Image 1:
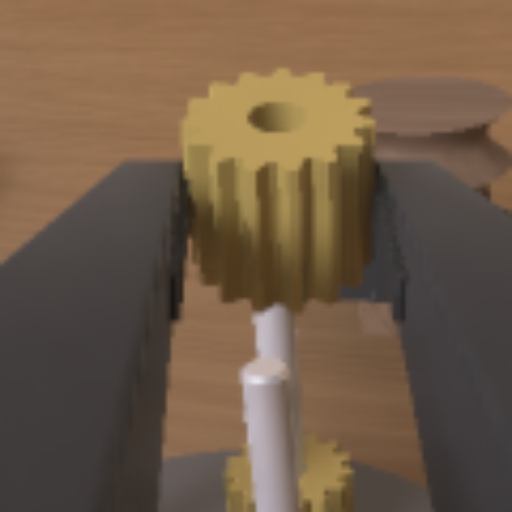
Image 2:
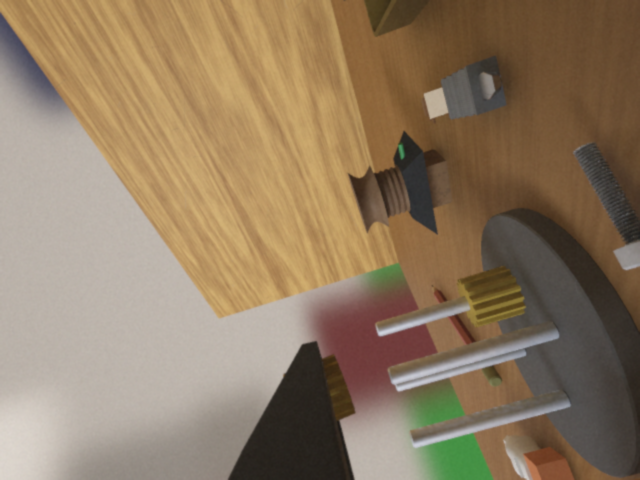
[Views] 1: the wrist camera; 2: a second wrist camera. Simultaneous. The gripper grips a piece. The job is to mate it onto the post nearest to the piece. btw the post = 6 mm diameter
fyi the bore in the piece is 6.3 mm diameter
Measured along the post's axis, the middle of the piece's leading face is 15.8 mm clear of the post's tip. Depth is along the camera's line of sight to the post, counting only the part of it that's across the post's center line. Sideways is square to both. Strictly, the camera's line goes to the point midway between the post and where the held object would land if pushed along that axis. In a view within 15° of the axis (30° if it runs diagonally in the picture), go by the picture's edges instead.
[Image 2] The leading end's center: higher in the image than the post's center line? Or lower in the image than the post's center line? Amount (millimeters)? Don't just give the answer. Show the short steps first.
Leading end at [344, 382], post at [389, 376]
Gap along the axis ≈ 15.8 mm
Pushed straight on, it lands at [387, 370]
Its miss has a component of 6.3 px toward the top of the picture
Scale that way ≈ 3.07 px/mm
Offset = 6.3 / 3.07 = 2.1 mm
Final answer: 2.1 mm higher
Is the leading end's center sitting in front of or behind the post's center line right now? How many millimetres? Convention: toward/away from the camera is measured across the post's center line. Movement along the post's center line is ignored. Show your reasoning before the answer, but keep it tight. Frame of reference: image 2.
Image 2: leading end at [344, 382], post at [389, 376]
Image 1: leading end at [282, 255], post at [265, 367]
Let g be the gap along the axis, d the offset away from image 2's camera, and s the offset downward in image 2
s ≈ -2.0 mm
In image 2 it looks 15.9 mm out along the axis: 1.0 g - 0.03 d = 15.9
In image 1 it looks 3.2 mm across the axis (right is positive): -0.58 d - 0.82 s = 3.2
Solving: g = 15.8 mm, d = -2.7 mm
Final answer: 2.7 mm in front
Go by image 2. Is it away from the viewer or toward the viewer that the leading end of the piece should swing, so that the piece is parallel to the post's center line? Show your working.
Leading end at [344, 382]
10 mm back along its center line: [317, 393]
If it were straight, that would be at [317, 390]
The difference has a component of 1.1 px toward the viewer
At about 0.6 px/mm, that's 1.1 / 0.6 = 1.8 mm
Its back end leans asin(1.8 / 10) = 10° that way, so its leading end points away from the viewer
Final answer: toward
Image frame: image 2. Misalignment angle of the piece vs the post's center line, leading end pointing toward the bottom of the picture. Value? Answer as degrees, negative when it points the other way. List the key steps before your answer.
Leading end at [344, 382]
10 mm back along its center line: [317, 393]
If it were straight, that would be at [317, 390]
The difference has a component of 3.1 px toward the bottom of the picture
At about 3.06 px/mm, that's 3.1 / 3.06 = 1.0 mm
Its back end leans asin(1.0 / 10) = 6° that way, so its leading end points toward the top of the picture
Final answer: -6
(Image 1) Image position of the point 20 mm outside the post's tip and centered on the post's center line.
[251, 221]
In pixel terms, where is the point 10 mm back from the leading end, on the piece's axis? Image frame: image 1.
[280, 185]
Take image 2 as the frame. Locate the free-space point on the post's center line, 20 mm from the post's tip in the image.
[335, 391]
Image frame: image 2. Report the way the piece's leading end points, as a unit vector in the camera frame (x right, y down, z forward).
[0.94, -0.33, 0.12]
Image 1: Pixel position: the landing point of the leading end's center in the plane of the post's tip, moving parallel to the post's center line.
[291, 369]
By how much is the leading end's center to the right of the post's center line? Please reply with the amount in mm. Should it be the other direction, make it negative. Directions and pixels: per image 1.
3.2
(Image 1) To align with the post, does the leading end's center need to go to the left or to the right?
left
